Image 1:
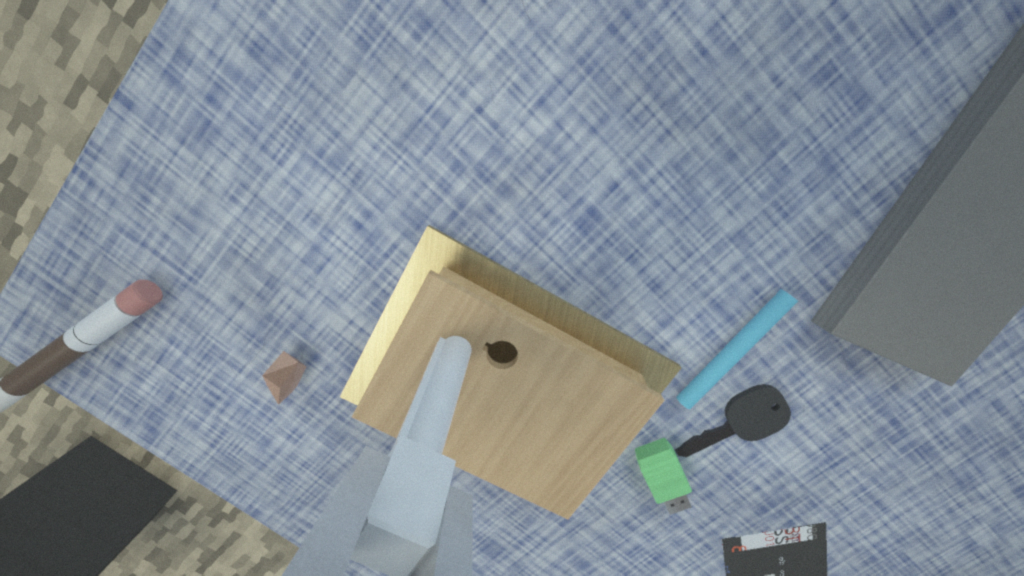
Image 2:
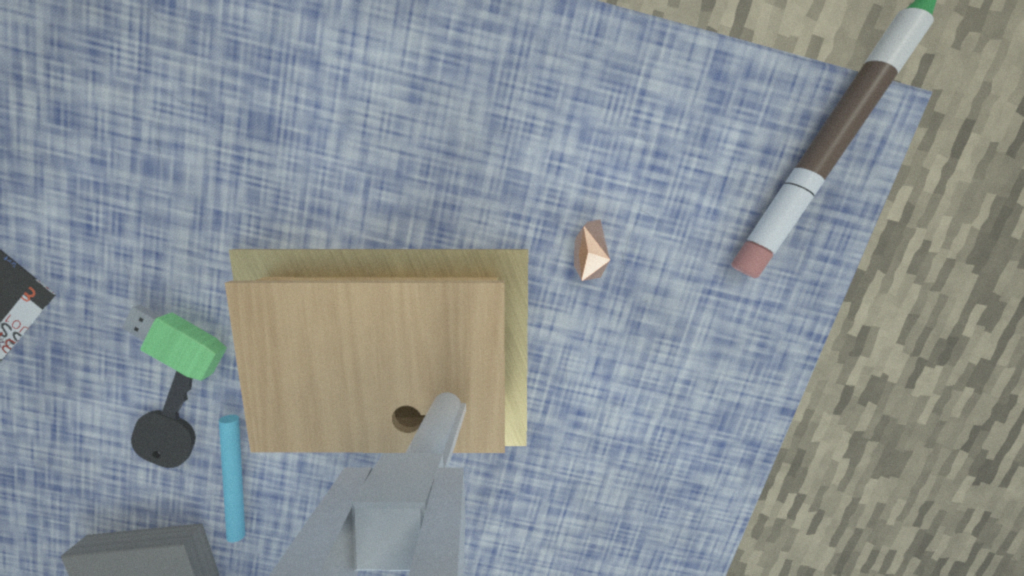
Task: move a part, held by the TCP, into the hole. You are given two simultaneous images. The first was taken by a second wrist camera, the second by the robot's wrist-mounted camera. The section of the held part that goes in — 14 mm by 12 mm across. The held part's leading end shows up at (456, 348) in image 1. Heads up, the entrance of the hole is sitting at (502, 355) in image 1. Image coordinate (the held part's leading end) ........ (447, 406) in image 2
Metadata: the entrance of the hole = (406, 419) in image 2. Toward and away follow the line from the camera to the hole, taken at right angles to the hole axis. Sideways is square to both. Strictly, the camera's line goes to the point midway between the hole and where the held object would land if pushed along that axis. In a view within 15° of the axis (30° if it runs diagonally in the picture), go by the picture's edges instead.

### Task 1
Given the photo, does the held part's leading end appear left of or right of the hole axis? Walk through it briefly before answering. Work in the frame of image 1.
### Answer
Tip at (456, 348), hole at (502, 355)
Gap along the axis ≈ 0.9 mm
Pushed straight in, it lands at (456, 347)
Its miss has a component of 45.9 px left
Scale that way ≈ 2.48 px/mm
Offset = 45.9 / 2.48 = 18.5 mm
So: left

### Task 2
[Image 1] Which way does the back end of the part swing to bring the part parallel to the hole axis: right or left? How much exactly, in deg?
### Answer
right, 2°

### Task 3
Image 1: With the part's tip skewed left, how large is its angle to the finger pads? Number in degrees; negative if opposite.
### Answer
1

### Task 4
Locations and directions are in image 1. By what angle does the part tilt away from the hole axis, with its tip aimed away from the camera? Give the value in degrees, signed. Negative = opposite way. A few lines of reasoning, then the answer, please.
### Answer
If it were straight, the part would be seen about 28° from end-on
It's seen about 35° from end-on
Its back end leans 35 - 28 = 7° away from the camera, so its tip points towards the camera
So: -7

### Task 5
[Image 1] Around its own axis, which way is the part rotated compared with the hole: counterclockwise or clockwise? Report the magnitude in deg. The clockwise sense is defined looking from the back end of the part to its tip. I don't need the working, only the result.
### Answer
0°
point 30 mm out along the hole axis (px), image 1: (498, 395)
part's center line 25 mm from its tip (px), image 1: (443, 388)
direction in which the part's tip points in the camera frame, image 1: [0.08, -0.44, 0.89]
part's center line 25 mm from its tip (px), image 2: (436, 430)
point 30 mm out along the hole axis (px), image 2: (387, 461)
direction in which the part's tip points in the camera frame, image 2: [0.01, -0.11, 0.99]
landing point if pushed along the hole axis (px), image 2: (447, 405)
